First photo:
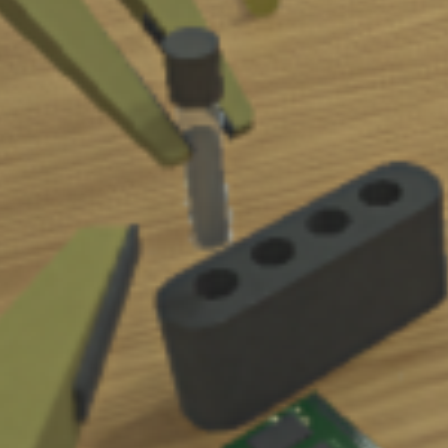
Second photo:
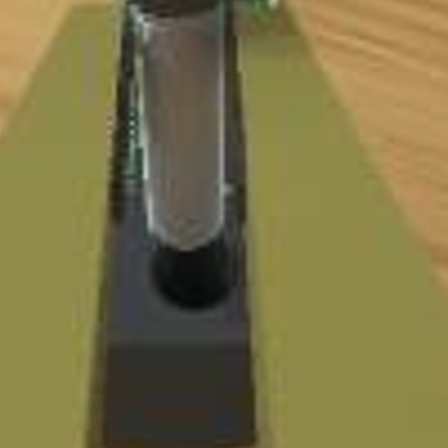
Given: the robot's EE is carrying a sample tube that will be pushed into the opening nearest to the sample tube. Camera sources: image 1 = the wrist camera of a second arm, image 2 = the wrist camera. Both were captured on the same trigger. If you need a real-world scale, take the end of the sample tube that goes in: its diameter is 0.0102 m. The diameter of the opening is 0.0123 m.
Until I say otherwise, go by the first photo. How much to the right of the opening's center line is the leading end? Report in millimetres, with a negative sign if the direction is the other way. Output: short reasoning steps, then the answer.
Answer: Leading end at (212, 240), opening at (216, 283)
Gap along the axis ≈ 13.5 mm
Pushed straight in, it lands at (220, 282)
Its miss has a component of 4.7 px to the right
Scale that way ≈ 3.95 px/mm
Offset = 4.7 / 3.95 = 1.2 mm
=> 1.2

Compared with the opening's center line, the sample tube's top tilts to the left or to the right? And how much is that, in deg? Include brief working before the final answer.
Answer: Leading end at (212, 240)
50 mm back along its center line: (194, 74)
If it were straight, that would be at (176, 66)
The difference has a component of 15.5 px to the right
At about 4.48 px/mm, that's 15.5 / 4.48 = 3.5 mm
Its top leans asin(3.5 / 50) = 4° that way, so its leading end points to the left
=> Right, 4°

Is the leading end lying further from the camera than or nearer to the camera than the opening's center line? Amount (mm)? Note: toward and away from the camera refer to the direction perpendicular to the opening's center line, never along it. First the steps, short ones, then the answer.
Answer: The first photo: leading end at (212, 240), opening at (216, 283)
The second photo: leading end at (186, 219), opening at (194, 270)
Let g be the gap along the axis, d the offset away from the first photo's camera, and s the offset to the right in the first photo
s ≈ 1.2 mm
In the first photo it looks 10.7 mm out along the axis: 0.78 g + 0.63 d = 10.7
In the second photo it looks 6.5 mm out along the axis: 0.47 g - 0.81 d + 0.36 s = 6.5
Solving: g = 13.5 mm, d = 0.3 mm
=> Further, 0.3 mm

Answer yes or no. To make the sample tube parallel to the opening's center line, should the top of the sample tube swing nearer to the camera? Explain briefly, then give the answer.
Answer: Leading end at (212, 240)
50 mm back along its center line: (194, 74)
If it were straight, that would be at (176, 66)
The difference has a component of 9.6 px nearer to the camera
At about 2.22 px/mm, that's 9.6 / 2.22 = 4.3 mm
Its top leans asin(4.3 / 50) = 5° that way, so its leading end points further from the camera
=> No
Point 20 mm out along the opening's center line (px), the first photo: (203, 221)
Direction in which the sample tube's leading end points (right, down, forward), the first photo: [0.01, 0.75, 0.66]
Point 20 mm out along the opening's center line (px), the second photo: (195, 195)
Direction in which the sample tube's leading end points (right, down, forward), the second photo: [0.03, 0.70, 0.71]
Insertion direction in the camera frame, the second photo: [0.00, 0.62, 0.79]
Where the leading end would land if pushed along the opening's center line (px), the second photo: (185, 268)
